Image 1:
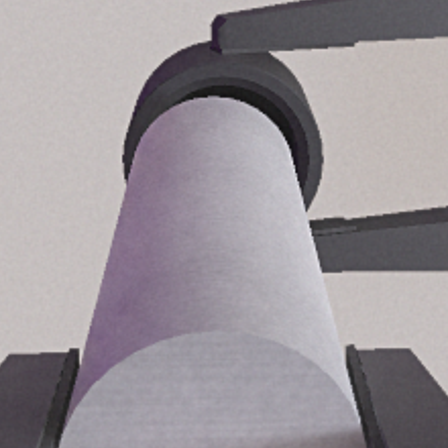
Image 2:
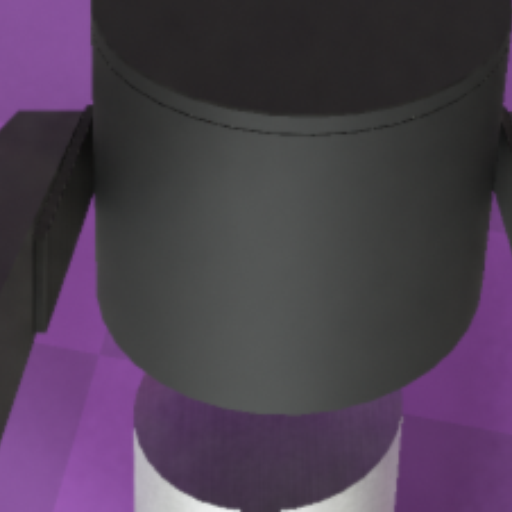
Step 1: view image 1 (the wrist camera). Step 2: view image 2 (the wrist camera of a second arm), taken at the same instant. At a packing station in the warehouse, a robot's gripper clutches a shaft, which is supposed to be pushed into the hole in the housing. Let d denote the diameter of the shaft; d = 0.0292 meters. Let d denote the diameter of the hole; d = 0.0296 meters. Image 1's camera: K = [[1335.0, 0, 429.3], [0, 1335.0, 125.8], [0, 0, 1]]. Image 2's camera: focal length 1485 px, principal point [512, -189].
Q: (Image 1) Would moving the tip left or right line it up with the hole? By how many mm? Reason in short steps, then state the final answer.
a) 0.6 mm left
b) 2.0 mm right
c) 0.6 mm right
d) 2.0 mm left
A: Tip at [213, 175], hole at [224, 160]
Gap along the axis ≈ 20.3 mm
Pushed straight in, it lands at [213, 152]
Its miss has a component of 10.4 px left
Scale that way ≈ 5.13 px/mm
Offset = 10.4 / 5.13 = 2.0 mm
=> b
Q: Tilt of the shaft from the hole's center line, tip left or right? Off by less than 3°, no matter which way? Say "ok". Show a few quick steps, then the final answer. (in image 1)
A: Tip at [213, 175]
50 mm back along its center line: [213, 255]
If it were straight, that would be at [213, 254]
The difference has a component of 0.4 px right
At about 6.94 px/mm, that's 0.4 / 6.94 = 0.1 mm
Its tail end leans asin(0.1 / 50) = 0° that way
=> ok
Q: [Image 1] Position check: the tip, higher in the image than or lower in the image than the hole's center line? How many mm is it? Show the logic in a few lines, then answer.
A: Tip at [213, 175], hole at [224, 160]
Gap along the axis ≈ 20.3 mm
Pushed straight in, it lands at [213, 152]
Its miss has a component of 8.9 px up in the image
Scale that way ≈ 4.95 px/mm
Offset = 8.9 / 4.95 = 1.8 mm
=> Higher, 1.8 mm
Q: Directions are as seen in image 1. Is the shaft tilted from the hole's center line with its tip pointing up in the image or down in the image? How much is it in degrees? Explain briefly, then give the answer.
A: Tip at [213, 175]
50 mm back along its center line: [213, 255]
If it were straight, that would be at [213, 254]
The difference has a component of 1.8 px down in the image
At about 6.59 px/mm, that's 1.8 / 6.59 = 0.3 mm
Its tail end leans asin(0.3 / 50) = 0° that way
=> 0°
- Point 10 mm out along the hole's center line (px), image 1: [224, 172]
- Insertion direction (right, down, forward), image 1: [-0.16, -0.19, 0.97]
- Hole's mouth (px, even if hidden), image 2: [293, 268]
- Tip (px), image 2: [270, 400]
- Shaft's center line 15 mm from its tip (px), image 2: [266, 499]
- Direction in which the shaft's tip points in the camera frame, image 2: [0.09, -0.91, -0.41]
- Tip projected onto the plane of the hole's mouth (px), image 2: [276, 255]
